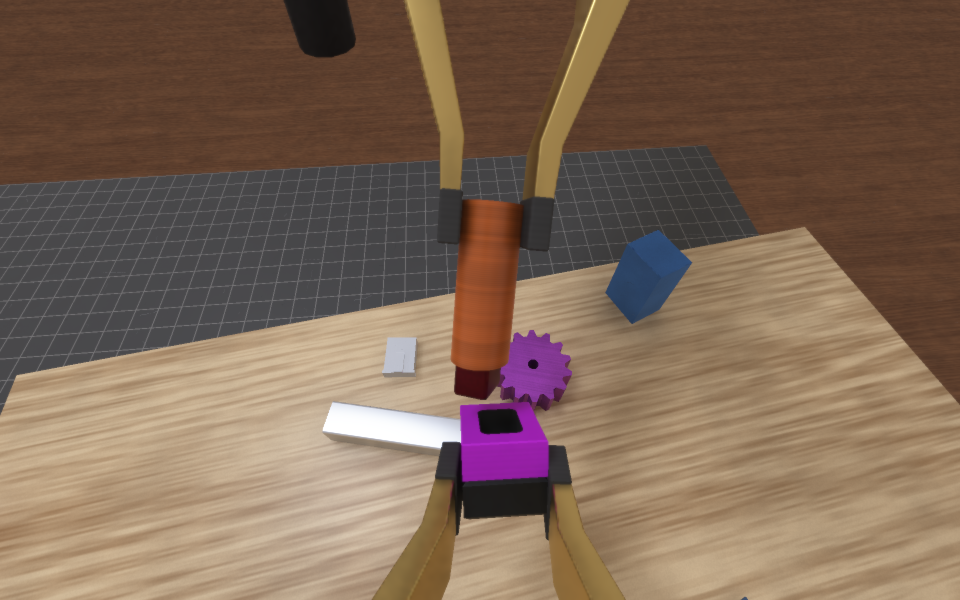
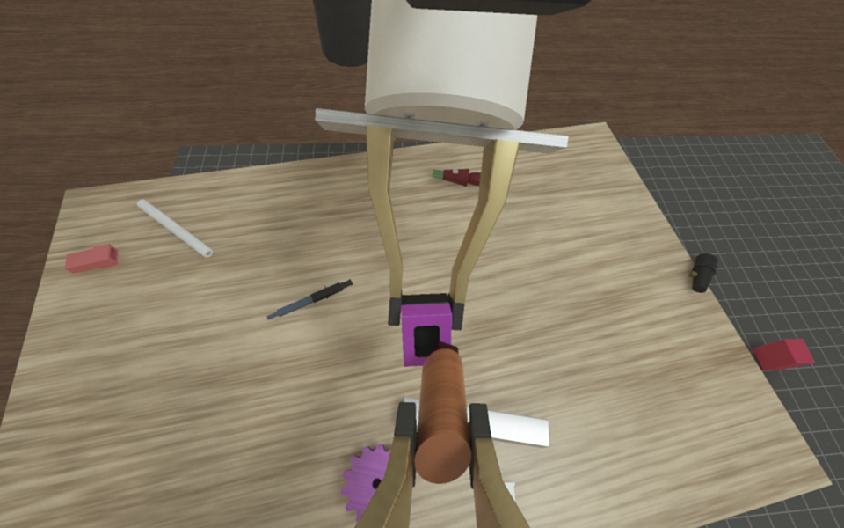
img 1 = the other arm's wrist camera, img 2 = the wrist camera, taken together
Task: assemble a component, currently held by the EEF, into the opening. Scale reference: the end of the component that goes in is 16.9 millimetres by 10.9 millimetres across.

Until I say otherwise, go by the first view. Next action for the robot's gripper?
Swing the component's rear end 6 degrees to the left and 3 degrees away from the viewer, pivoting on its tip. Roll it 21 degrees anticlockwise, as seen from its rear end. Move the component 6.8 mm to the right and 1.4 mm toward the viewer. Then push it straight in.

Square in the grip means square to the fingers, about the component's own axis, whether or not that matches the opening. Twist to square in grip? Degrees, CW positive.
-21°

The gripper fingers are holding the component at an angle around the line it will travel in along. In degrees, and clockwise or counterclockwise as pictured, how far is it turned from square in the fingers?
21 degrees, clockwise

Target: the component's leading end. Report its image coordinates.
[477, 388]

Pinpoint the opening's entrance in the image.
[499, 420]

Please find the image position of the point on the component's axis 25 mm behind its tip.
[483, 313]

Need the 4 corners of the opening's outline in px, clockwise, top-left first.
[477, 410], [515, 408], [524, 432], [480, 434]

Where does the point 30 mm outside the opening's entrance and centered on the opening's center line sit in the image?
[497, 329]

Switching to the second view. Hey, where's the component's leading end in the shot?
[442, 357]

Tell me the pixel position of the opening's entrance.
[427, 341]

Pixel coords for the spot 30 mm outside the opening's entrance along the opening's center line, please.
[431, 382]

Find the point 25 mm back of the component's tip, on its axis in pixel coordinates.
[442, 391]

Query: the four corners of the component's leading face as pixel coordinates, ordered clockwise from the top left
[438, 340], [458, 347], [446, 373], [426, 366]

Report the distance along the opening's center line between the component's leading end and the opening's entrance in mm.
10.4 mm

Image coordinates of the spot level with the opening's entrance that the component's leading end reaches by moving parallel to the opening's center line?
[440, 344]

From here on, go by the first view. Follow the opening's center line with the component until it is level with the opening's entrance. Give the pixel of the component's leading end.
[478, 419]
